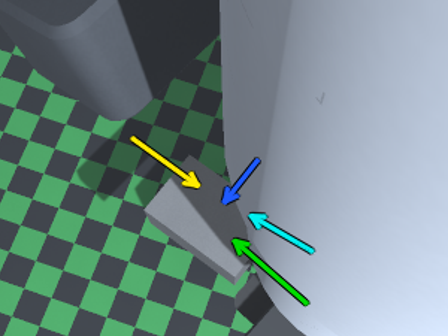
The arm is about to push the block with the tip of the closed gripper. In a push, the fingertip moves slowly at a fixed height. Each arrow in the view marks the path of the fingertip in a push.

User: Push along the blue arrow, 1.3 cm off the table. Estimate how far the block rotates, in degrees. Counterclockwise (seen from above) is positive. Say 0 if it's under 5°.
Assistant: 0
